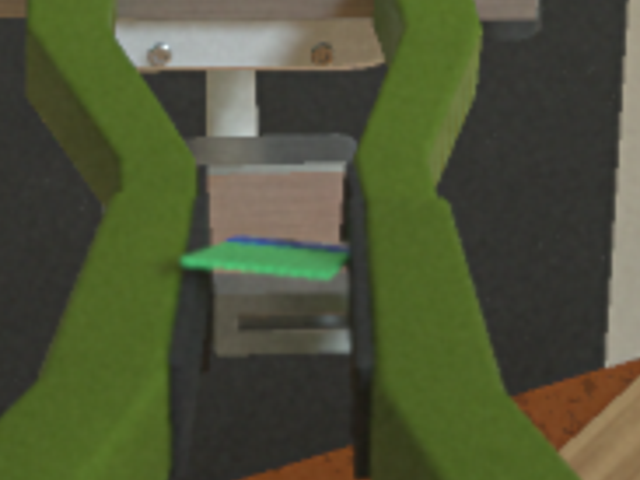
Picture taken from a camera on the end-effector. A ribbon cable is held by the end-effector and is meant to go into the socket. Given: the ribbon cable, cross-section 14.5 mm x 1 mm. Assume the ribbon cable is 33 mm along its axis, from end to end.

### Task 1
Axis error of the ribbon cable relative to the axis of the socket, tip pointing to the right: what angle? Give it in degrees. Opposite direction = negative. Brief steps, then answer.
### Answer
Tip at (299,243)
30 mm back along its center line: (260,265)
If it were straight, that would be at (333,269)
The difference has a component of 72.7 px to the left
At about 9.99 px/mm, that's 72.7 / 9.99 = 7.3 mm
Its tail end leans asin(7.3 / 30) = 14° that way, so its tip points to the right
=> 14
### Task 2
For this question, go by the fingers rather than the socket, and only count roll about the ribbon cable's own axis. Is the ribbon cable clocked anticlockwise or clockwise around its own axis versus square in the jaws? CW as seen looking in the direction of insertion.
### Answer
clockwise
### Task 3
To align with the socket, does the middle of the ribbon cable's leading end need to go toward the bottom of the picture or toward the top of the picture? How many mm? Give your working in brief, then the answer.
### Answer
Tip at (299,243), socket at (299,322)
Gap along the axis ≈ 1.9 mm
Pushed straight in, it lands at (297,242)
Its miss has a component of 80.3 px toward the top of the picture
Scale that way ≈ 8.84 px/mm
Offset = 80.3 / 8.84 = 9.1 mm
=> down, 9.1 mm
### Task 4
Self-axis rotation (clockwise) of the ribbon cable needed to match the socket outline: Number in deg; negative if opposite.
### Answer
-5
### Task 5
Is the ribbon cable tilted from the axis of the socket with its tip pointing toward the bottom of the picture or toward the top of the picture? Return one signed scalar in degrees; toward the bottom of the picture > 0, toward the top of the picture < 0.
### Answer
1
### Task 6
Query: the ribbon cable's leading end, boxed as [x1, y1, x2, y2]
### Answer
[240, 233, 358, 254]
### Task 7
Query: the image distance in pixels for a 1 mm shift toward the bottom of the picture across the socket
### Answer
9.0
